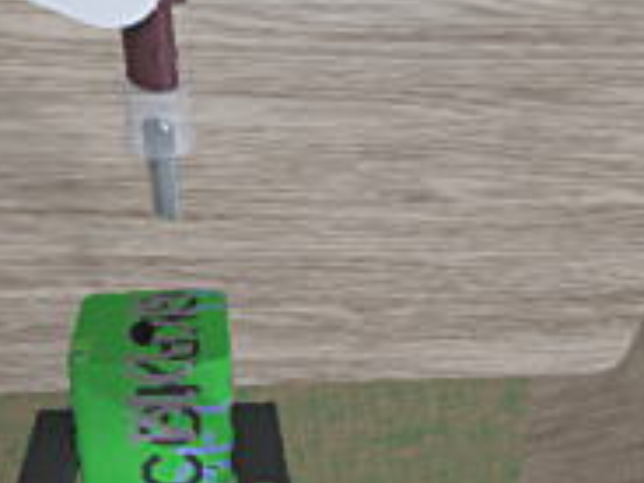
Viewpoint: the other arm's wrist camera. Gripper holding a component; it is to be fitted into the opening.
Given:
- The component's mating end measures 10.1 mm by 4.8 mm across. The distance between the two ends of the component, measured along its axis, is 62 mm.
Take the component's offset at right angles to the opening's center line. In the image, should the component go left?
Yes
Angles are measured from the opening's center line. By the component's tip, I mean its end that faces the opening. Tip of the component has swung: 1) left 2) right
2
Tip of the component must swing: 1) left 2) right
1
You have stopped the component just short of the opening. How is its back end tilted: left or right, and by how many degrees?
Left, 3°
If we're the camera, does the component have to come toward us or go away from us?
toward us
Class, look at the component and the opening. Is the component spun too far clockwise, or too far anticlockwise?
anticlockwise
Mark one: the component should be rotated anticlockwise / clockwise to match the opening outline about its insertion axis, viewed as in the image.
clockwise
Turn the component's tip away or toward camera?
toward
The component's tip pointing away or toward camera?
away
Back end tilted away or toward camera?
toward
